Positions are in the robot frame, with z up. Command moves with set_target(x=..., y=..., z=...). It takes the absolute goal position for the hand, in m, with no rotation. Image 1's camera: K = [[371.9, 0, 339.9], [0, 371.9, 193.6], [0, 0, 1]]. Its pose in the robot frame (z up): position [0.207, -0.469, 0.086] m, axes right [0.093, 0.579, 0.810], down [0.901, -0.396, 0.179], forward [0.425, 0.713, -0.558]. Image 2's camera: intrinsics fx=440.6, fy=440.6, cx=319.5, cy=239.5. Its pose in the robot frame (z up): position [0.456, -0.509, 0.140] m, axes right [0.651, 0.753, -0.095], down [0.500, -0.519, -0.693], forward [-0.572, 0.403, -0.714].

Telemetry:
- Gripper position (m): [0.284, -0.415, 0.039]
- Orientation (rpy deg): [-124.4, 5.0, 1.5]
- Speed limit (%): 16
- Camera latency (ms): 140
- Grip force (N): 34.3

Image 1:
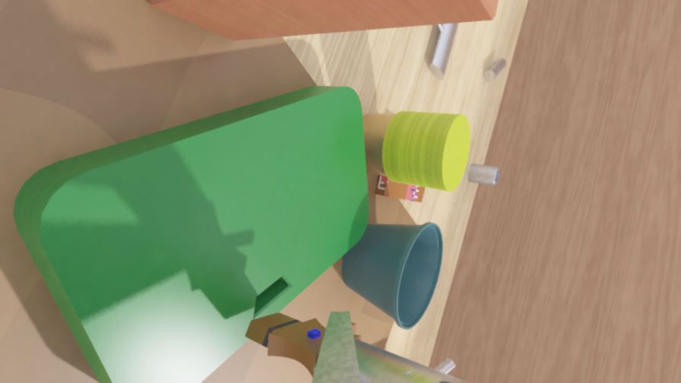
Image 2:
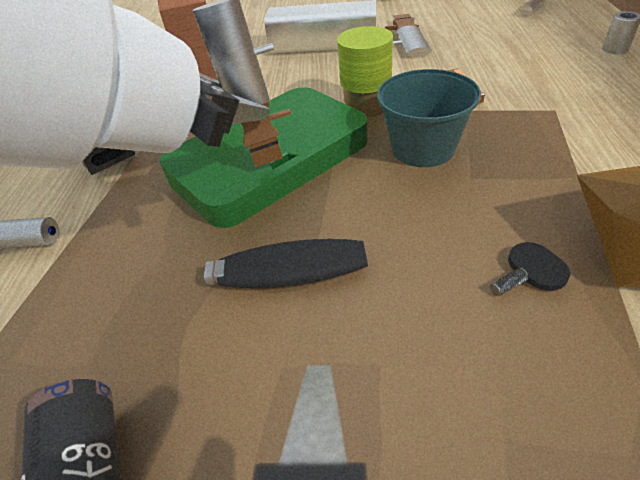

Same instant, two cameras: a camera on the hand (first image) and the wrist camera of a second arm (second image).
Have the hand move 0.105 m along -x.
set_target(x=0.179, y=-0.415, z=0.039)
